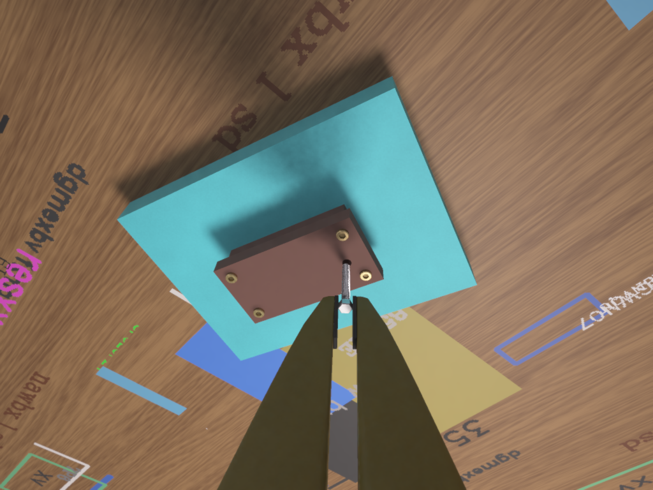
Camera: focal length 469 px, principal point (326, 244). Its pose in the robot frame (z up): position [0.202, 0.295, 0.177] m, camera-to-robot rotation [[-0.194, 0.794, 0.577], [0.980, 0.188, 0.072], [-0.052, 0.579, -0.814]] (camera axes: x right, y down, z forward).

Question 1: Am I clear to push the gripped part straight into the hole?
Yes. It's lined up and straight, so push it straight in.

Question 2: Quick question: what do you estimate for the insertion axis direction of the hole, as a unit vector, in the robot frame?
[0.00, 0.00, -1.00]

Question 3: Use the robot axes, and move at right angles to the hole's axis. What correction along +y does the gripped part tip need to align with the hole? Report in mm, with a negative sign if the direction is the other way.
0.3

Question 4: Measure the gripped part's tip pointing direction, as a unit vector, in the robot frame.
[0.01, -0.01, -1.00]

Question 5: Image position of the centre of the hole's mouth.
(346, 263)

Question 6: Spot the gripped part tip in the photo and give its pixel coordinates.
(346, 266)

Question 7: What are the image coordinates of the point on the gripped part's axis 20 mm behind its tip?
(345, 300)

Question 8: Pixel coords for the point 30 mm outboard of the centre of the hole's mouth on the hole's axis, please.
(345, 316)

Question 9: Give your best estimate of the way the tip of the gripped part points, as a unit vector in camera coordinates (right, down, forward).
[0.04, -0.57, 0.82]

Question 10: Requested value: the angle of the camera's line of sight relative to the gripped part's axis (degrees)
37.4 degrees

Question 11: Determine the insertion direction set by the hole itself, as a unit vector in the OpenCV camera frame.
[0.05, -0.58, 0.81]

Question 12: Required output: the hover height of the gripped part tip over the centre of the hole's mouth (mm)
1.9 mm

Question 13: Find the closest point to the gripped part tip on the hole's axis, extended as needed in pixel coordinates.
(346, 265)

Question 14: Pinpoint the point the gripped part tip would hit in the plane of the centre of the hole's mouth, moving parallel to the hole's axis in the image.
(346, 263)

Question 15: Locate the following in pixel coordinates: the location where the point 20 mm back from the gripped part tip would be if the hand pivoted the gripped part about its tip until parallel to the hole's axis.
(345, 300)
